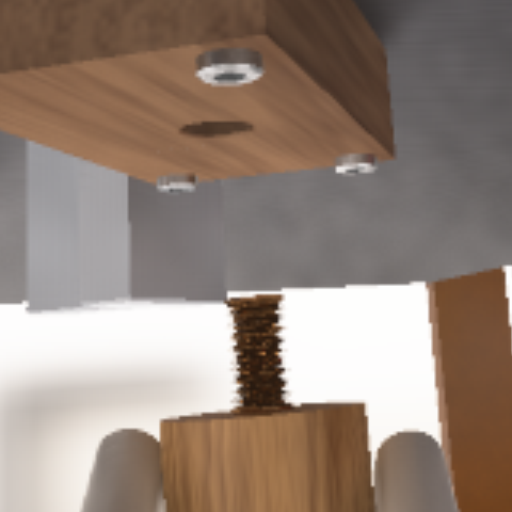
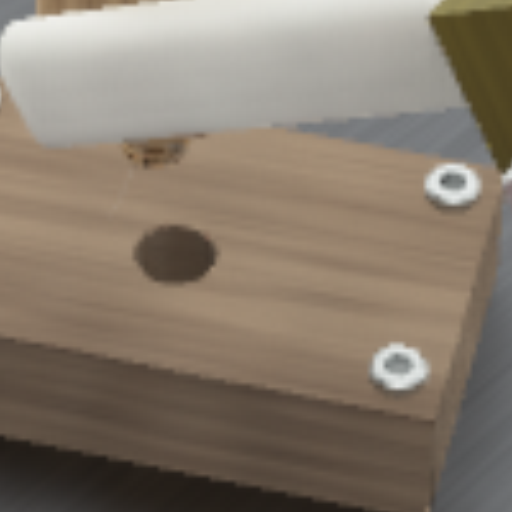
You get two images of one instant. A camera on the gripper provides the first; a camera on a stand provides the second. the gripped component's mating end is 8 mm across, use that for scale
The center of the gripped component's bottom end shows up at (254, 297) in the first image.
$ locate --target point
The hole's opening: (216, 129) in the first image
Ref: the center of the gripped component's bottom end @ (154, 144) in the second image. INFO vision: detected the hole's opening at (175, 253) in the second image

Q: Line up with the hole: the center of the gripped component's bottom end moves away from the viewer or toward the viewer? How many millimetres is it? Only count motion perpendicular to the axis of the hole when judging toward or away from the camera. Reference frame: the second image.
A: 3.1 mm away
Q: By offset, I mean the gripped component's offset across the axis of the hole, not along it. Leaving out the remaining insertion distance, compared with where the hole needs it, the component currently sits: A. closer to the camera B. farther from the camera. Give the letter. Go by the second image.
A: A
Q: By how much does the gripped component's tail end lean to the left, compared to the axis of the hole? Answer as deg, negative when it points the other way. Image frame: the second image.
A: 0
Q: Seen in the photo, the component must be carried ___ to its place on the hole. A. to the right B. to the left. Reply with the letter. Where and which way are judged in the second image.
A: A
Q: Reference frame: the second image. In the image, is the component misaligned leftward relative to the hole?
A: Yes
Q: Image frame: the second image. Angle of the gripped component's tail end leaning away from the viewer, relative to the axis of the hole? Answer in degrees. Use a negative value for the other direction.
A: -2
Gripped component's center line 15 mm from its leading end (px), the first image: (263, 422)
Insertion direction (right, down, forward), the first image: [-0.06, -0.97, 0.25]
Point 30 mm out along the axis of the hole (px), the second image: (171, 73)
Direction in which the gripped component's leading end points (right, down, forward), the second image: [0.00, 0.64, 0.77]
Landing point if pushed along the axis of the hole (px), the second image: (157, 273)
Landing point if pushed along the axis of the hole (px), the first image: (245, 128)
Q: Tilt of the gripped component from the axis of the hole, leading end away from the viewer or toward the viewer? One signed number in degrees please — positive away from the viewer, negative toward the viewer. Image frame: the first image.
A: +1
